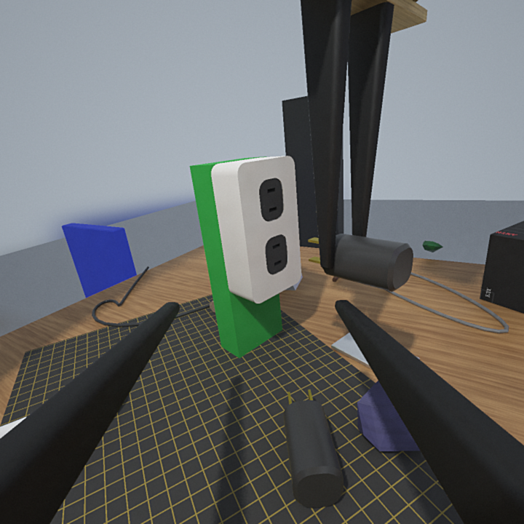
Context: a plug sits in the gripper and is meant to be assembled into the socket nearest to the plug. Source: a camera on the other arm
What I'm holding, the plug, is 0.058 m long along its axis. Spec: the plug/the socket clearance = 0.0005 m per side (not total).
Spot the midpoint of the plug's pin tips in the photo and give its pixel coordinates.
[311, 249]
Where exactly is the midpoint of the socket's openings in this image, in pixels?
[277, 254]
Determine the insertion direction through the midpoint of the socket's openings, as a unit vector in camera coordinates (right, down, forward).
[-0.69, -0.19, 0.70]
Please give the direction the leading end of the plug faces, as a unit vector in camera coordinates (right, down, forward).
[-0.69, -0.19, 0.70]
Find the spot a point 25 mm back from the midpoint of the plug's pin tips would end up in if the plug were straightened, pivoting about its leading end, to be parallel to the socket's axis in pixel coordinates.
[345, 256]
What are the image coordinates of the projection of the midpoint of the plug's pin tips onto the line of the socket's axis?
[310, 262]
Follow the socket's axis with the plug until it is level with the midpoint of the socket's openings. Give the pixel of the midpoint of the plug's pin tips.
[276, 242]
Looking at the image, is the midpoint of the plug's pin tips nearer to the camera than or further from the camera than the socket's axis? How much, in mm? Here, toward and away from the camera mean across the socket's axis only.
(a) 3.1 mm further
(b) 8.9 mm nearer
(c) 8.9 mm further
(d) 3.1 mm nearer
d
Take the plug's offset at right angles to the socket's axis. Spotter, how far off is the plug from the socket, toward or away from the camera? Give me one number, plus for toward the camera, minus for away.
+3.1 mm
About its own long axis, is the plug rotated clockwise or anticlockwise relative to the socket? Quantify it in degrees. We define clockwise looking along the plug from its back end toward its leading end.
3 degrees clockwise
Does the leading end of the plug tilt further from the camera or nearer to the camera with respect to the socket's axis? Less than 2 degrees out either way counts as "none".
none
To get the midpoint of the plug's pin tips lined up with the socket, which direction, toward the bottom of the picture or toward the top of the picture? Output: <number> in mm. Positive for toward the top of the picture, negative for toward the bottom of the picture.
-8.6
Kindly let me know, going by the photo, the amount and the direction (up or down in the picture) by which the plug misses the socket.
Up, 8.6 mm
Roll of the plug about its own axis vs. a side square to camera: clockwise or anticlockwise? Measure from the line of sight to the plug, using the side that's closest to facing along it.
Anticlockwise
